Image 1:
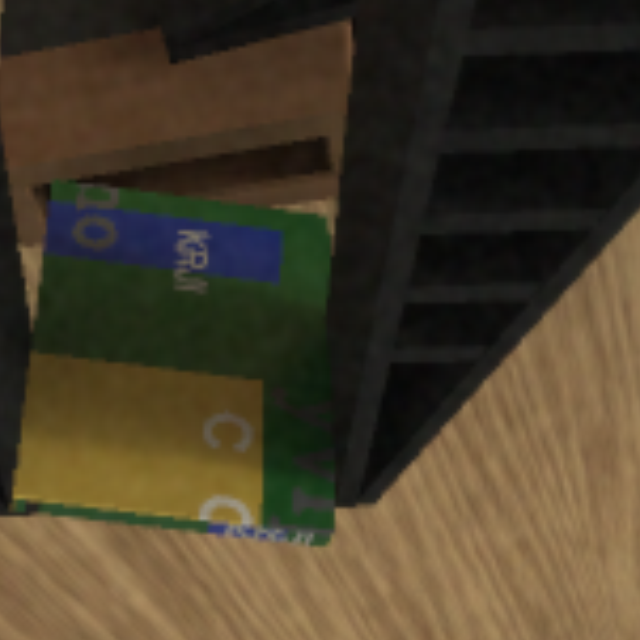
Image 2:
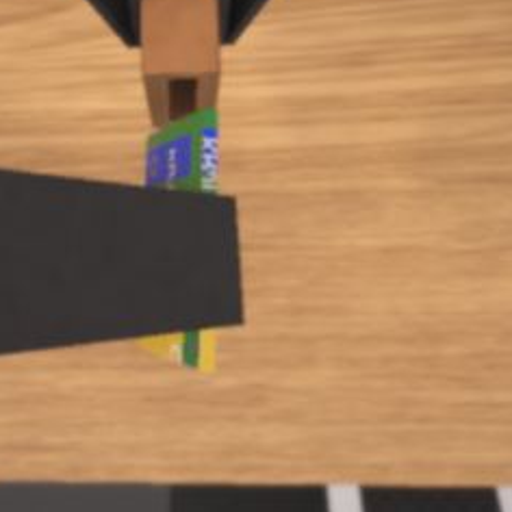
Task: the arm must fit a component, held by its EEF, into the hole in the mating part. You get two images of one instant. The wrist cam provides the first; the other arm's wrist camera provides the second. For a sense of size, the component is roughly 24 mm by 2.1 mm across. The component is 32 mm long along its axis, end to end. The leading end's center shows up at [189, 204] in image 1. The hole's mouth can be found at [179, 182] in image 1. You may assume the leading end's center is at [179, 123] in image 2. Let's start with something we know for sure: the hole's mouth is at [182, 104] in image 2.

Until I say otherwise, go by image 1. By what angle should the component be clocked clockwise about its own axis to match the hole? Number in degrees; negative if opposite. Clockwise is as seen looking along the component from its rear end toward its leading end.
-21.1
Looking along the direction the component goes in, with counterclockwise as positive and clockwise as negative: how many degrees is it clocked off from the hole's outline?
-21.1°
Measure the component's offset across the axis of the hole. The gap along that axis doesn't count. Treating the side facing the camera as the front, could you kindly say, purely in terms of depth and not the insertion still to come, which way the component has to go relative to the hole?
Toward the back
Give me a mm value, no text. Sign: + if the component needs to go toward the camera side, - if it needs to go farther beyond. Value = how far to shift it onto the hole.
-0.8
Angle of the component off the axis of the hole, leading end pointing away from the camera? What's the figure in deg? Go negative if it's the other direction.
+2.5
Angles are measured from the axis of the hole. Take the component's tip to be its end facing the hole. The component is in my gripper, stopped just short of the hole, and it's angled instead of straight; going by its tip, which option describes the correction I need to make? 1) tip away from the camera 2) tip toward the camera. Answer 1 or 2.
2
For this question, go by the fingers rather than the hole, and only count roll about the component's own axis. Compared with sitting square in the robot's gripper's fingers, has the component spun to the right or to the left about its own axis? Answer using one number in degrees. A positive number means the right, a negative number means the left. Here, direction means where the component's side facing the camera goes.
+9.5
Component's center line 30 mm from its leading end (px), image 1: [174, 500]
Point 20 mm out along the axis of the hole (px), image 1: [180, 370]
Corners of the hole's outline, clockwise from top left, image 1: [29, 190], [324, 140], [331, 174], [44, 221]
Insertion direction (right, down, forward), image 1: [0.01, -0.86, 0.51]
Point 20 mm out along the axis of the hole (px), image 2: [186, 241]
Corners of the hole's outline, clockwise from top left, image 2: [165, 79], [197, 78], [195, 123], [169, 123]
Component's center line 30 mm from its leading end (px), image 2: [173, 342]
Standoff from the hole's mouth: 3.2 mm
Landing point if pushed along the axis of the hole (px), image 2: [178, 102]
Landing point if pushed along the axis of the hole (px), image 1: [189, 176]
